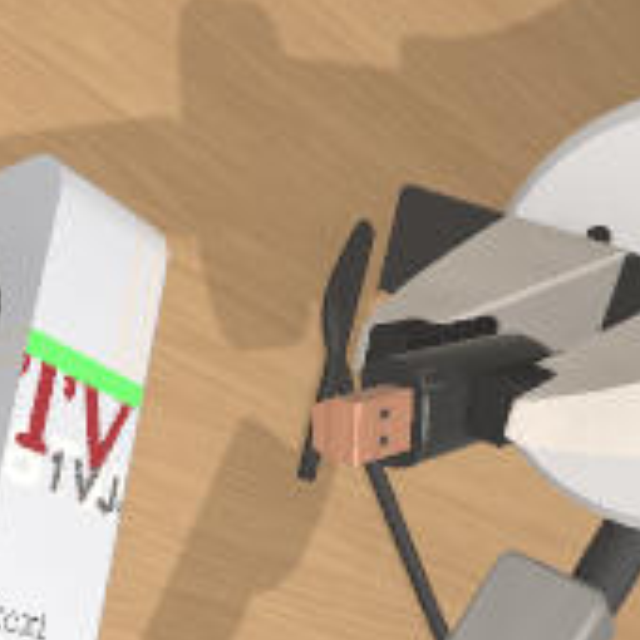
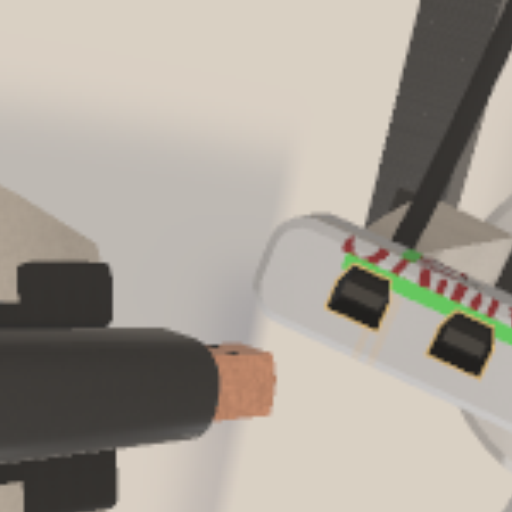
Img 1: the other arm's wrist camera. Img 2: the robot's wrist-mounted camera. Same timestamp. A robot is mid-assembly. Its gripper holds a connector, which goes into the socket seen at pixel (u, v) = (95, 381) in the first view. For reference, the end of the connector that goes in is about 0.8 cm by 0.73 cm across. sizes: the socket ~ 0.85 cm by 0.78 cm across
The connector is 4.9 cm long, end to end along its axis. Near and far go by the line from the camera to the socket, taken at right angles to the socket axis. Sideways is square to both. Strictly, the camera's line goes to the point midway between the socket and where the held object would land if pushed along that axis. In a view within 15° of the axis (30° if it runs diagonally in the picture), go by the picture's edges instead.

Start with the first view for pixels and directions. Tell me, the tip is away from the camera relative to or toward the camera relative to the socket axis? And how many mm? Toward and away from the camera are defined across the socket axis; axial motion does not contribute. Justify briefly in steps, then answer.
Tip at (333, 430), socket at (95, 381)
Gap along the axis ≈ 31.4 mm
Pushed straight in, it lands at (161, 325)
Its miss has a component of 31.6 px toward the camera
Scale that way ≈ 5.66 px/mm
Offset = 31.6 / 5.66 = 5.6 mm
Answer: Toward, 5.6 mm

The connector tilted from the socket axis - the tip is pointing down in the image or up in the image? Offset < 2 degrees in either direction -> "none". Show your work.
Tip at (333, 430)
30 mm back along its center line: (462, 394)
If it were straight, that would be at (449, 501)
The difference has a component of 99.4 px up in the image
At about 6.93 px/mm, that's 99.4 / 6.93 = 14.3 mm
Its tail end leans asin(14.3 / 30) = 28° that way, so its tip points down in the image
Answer: Down

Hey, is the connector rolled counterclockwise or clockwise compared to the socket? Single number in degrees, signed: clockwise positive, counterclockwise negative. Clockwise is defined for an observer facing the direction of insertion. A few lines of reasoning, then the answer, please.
Across its tip, its midline runs from (332, 461) to (334, 399)
Matched to the socket, that would run from (339, 461) to (327, 399)
So it's rolled about 15° counterclockwise
Answer: -15

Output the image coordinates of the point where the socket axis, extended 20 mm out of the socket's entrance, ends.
(215, 444)

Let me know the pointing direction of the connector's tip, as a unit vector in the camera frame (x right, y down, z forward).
[-0.70, 0.24, -0.68]

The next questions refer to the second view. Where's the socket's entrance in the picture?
(361, 296)

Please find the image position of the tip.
(253, 377)

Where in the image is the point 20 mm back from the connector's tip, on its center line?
(118, 386)

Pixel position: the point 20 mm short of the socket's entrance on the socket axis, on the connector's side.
(336, 315)

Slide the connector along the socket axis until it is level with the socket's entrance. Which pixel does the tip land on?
(309, 334)
